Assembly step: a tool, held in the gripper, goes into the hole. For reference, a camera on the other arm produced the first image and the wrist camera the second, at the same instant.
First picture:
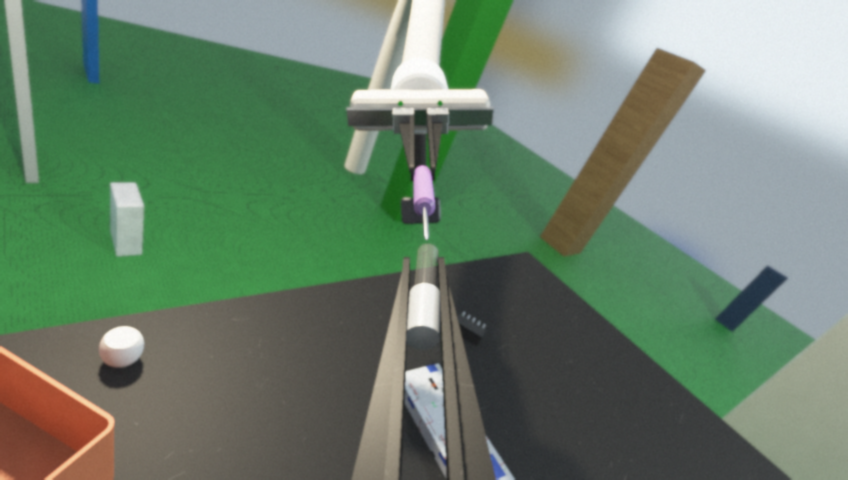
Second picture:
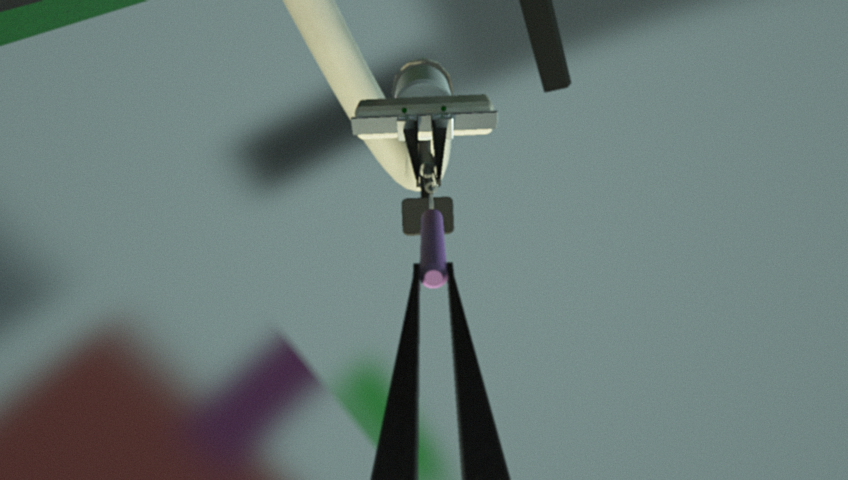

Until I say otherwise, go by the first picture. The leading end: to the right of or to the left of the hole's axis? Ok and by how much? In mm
Left, 1.0 mm
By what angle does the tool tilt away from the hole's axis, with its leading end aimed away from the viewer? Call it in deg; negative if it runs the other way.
-8
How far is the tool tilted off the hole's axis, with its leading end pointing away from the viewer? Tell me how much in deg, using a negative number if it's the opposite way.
-8
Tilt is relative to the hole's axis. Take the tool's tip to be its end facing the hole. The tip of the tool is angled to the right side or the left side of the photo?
It is angled to the right side.
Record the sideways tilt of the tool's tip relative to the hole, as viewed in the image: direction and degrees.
Right, 3°
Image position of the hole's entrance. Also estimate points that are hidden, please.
[428, 251]
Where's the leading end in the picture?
[426, 239]
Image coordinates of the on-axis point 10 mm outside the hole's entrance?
[429, 238]
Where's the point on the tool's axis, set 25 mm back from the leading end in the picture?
[425, 217]
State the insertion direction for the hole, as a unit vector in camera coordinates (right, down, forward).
[-0.05, 0.55, -0.83]
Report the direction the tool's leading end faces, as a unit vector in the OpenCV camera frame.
[0.02, 0.43, -0.90]
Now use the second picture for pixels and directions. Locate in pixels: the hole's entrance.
[431, 187]
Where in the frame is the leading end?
[431, 194]
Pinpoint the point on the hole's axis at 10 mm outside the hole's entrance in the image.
[433, 194]
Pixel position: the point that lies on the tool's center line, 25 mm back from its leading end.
[431, 208]
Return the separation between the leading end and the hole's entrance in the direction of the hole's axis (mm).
8.8 mm
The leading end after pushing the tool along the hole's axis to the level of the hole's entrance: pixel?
[429, 187]
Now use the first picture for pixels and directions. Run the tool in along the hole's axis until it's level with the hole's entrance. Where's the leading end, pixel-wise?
[425, 251]
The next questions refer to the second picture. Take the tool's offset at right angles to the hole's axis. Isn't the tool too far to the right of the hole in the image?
No
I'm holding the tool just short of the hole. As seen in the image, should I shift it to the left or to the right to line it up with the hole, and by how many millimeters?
To the right, 1.0 mm
